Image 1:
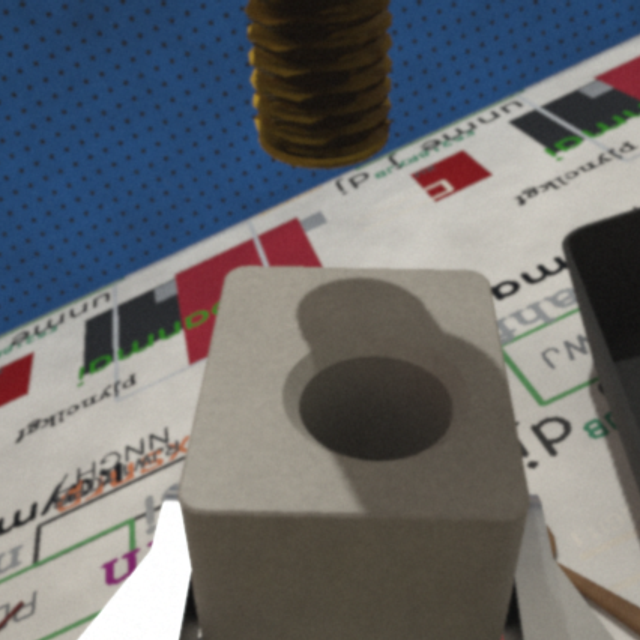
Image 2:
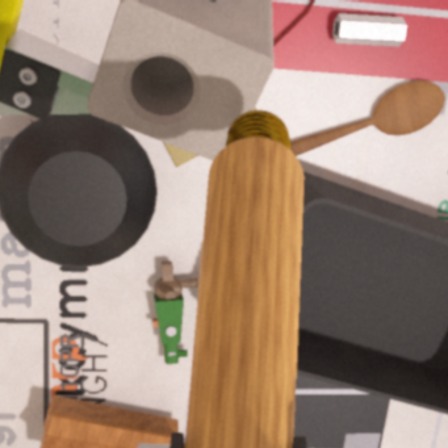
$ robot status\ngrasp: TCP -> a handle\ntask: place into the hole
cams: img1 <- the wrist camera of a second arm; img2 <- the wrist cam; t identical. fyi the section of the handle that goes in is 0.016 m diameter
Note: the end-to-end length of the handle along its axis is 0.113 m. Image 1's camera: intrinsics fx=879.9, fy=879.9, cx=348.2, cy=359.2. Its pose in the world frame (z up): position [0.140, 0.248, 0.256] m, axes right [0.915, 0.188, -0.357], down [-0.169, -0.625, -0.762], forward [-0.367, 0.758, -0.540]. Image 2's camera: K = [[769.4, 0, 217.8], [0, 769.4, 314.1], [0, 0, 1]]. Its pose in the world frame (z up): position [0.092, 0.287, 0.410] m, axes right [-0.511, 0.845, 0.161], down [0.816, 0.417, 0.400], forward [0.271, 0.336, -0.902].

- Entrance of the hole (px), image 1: [376, 393]
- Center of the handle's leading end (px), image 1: [323, 138]
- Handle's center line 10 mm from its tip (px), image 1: [320, 55]
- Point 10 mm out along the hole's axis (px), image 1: [379, 319]
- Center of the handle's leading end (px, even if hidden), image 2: [258, 137]
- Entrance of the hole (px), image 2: [161, 89]
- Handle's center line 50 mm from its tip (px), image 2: [251, 255]
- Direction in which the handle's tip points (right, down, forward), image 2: [0.07, -0.64, 0.76]
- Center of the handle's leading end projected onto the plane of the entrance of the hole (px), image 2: [258, 104]
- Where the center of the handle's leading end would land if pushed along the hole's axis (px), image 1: [325, 264]
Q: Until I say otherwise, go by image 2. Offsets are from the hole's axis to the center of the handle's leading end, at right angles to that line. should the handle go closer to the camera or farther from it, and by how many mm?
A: closer to the camera, 0.9 mm
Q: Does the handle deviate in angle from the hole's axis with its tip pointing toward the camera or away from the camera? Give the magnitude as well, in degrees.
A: Away, 2 deg
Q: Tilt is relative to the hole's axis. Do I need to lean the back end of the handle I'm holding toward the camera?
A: No.
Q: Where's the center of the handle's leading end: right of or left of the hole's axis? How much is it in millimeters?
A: Right, 26.0 mm
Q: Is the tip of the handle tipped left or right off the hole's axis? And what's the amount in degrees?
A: Right, 2 deg
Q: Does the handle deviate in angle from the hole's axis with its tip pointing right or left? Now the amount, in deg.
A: Right, 2 deg
